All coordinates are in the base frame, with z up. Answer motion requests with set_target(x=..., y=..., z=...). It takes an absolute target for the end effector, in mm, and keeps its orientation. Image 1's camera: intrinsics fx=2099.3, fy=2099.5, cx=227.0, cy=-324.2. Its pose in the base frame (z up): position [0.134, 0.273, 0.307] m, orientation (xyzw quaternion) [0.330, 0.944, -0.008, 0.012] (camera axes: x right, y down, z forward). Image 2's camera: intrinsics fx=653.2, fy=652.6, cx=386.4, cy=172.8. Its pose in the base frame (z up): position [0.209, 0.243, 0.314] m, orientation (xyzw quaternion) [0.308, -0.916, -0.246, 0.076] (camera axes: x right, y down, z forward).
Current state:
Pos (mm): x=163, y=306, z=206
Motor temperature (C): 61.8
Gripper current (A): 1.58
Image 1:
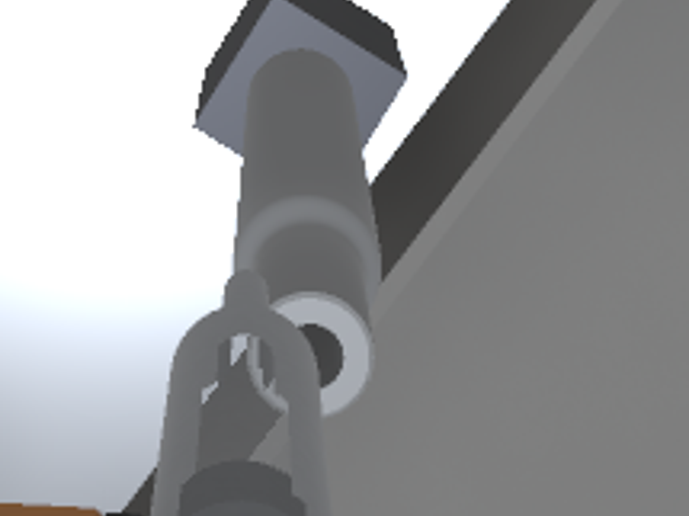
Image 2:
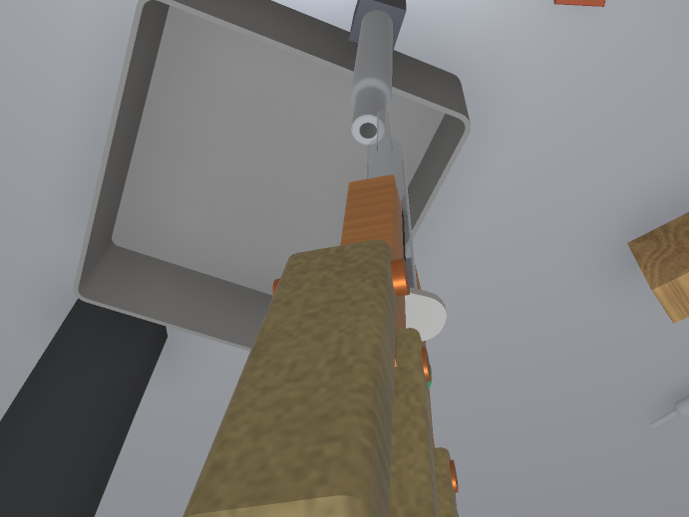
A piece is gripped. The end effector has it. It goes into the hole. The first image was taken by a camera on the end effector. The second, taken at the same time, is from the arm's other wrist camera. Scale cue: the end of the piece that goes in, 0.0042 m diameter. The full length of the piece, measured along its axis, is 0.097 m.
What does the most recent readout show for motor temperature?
61.8 C
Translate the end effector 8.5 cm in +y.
set_target(x=163, y=391, z=206)
